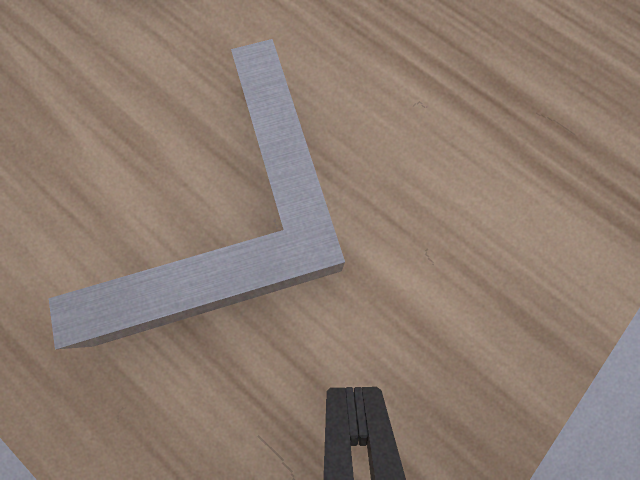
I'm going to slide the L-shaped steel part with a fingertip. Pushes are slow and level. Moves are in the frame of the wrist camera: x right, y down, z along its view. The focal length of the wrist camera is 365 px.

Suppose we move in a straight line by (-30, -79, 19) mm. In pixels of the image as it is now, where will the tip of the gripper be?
(261, 143)

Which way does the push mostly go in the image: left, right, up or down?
up

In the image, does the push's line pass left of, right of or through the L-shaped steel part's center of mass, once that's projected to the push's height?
Right of it

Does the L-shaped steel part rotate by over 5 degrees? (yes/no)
yes

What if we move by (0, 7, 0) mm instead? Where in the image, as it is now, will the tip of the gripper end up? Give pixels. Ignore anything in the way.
(353, 414)

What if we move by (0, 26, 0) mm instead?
(353, 479)

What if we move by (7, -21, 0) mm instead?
(376, 321)

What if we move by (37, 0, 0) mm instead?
(475, 391)

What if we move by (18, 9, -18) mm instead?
(429, 458)
